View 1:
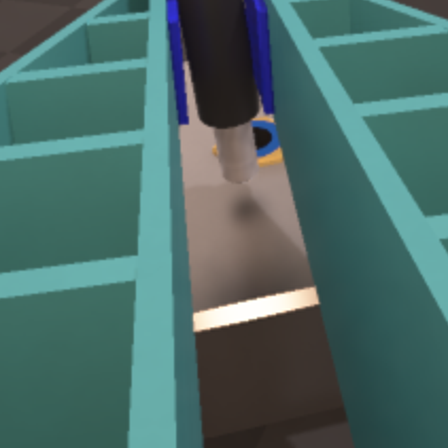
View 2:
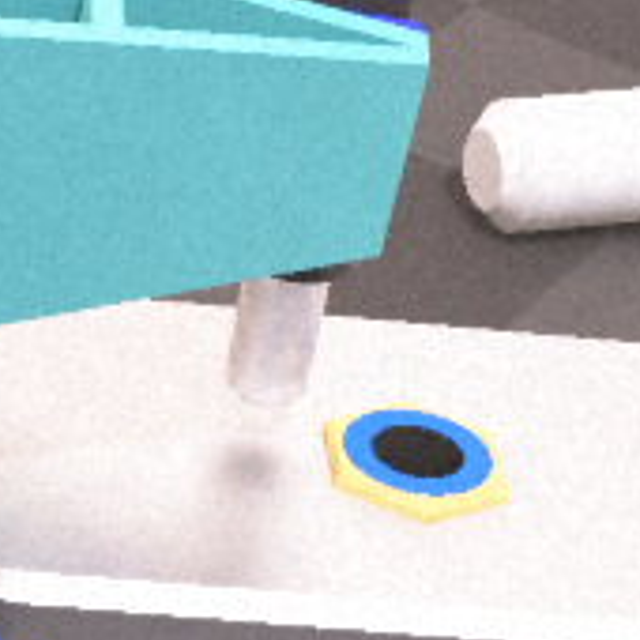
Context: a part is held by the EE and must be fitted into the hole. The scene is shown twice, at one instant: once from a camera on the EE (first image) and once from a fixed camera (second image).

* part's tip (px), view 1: (240, 174)
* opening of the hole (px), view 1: (252, 138)
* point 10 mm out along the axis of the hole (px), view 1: (244, 83)
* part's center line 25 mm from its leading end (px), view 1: (213, 20)
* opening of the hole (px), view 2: (417, 452)
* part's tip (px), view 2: (264, 391)
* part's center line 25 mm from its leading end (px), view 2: (329, 54)
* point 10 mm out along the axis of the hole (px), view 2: (446, 323)
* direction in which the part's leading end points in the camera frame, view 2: [-0.14, 0.84, 0.53]
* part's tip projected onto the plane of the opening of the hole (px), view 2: (260, 410)
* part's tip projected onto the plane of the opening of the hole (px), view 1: (242, 183)
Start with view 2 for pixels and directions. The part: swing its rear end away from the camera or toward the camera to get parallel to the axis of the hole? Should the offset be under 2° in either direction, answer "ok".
ok
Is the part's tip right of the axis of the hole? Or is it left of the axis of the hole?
left
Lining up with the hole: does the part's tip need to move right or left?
right
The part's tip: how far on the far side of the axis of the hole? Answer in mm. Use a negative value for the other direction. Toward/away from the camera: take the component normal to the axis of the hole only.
1.0
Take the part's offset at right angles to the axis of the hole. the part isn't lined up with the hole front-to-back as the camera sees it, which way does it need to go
forward, toward the camera
